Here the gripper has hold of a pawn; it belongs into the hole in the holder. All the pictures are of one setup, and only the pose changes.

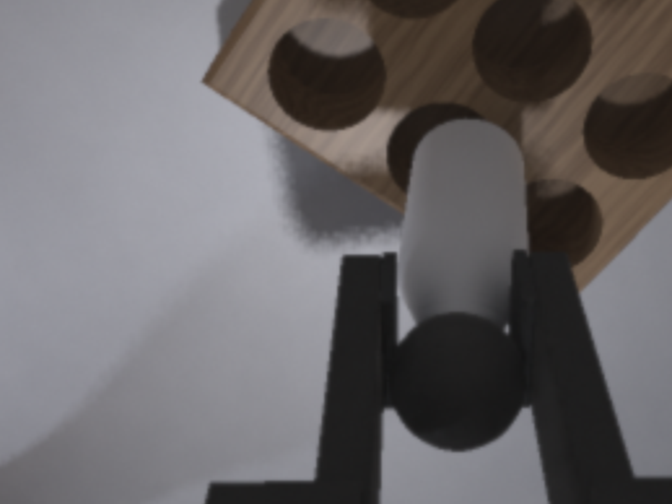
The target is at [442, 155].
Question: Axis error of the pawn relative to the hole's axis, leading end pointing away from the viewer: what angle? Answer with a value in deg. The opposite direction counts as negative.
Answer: -4.4

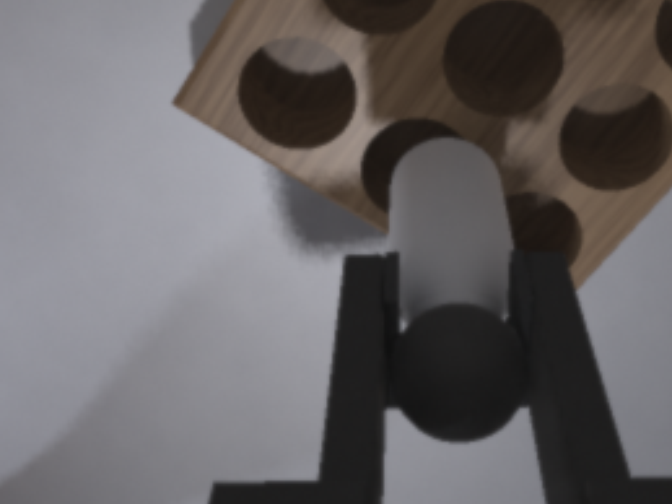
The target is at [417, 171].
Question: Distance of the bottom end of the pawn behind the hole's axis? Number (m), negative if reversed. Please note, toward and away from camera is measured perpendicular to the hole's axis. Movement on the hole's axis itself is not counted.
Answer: +0.003
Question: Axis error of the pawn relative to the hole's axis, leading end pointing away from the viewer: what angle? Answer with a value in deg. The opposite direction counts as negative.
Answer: +0.9

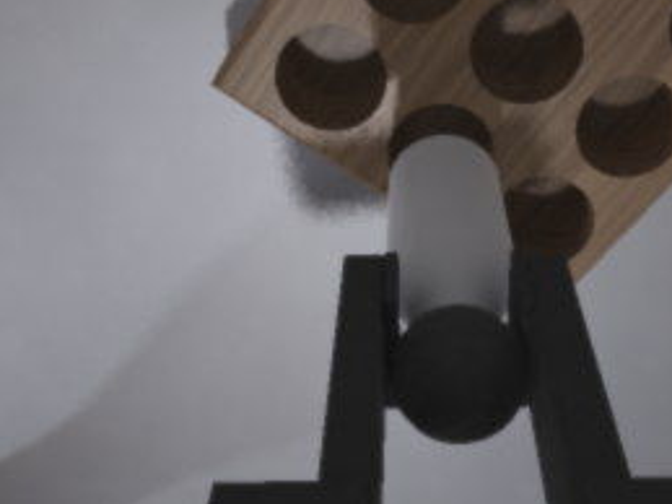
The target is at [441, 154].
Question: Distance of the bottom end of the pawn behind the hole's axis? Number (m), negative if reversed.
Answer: 0.000
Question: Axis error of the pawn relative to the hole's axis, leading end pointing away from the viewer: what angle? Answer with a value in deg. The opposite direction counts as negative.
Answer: 0.0

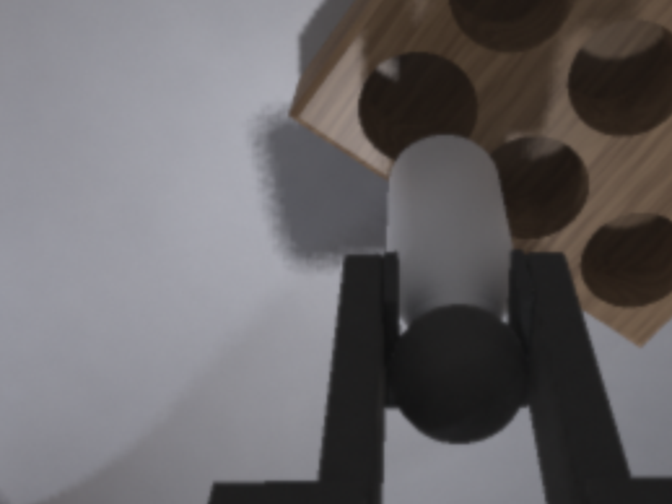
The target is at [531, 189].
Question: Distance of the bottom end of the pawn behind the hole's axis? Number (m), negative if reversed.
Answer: -0.005
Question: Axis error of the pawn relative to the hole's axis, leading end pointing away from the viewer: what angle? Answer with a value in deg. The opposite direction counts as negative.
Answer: 0.0

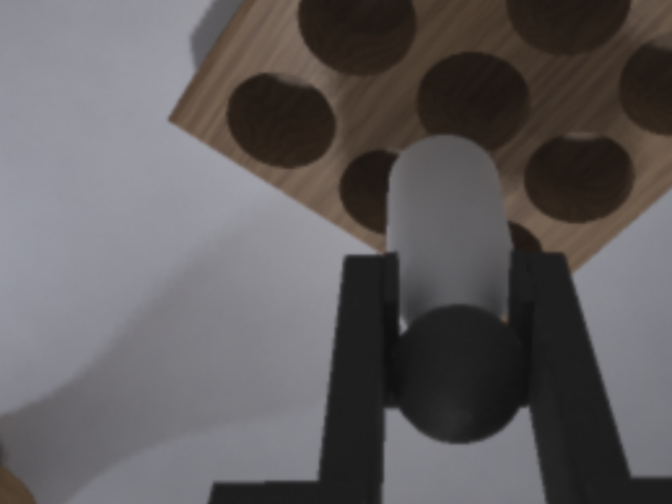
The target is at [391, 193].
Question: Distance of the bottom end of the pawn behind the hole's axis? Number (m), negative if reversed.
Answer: -0.013
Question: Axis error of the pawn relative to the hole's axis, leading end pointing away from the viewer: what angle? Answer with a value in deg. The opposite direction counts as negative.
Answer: +8.9

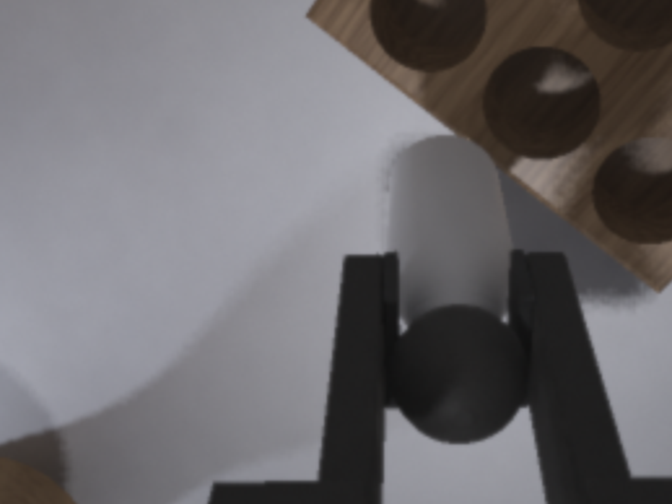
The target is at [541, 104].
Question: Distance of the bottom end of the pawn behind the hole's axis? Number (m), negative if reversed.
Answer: +0.020
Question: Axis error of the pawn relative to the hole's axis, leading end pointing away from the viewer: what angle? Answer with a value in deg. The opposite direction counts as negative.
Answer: -1.9

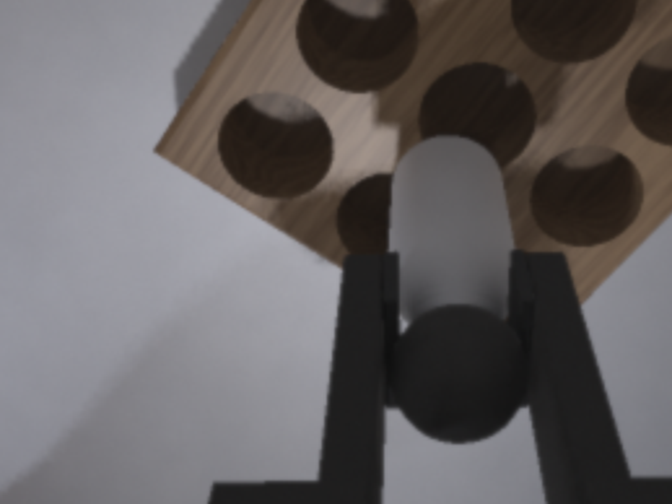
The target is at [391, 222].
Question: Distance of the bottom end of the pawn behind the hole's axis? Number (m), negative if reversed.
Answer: -0.010
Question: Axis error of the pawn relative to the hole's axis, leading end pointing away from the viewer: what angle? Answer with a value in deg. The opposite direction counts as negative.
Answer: 0.0

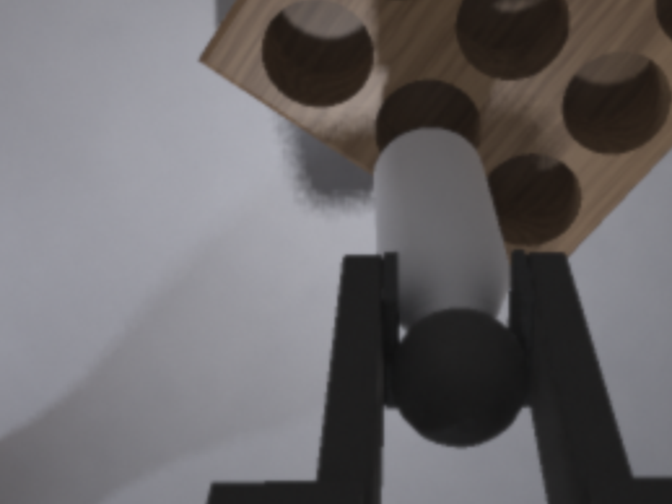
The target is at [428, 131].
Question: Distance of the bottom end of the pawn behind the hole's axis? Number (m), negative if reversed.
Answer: +0.003
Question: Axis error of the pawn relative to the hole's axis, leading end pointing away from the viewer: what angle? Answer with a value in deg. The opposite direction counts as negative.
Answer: -2.3
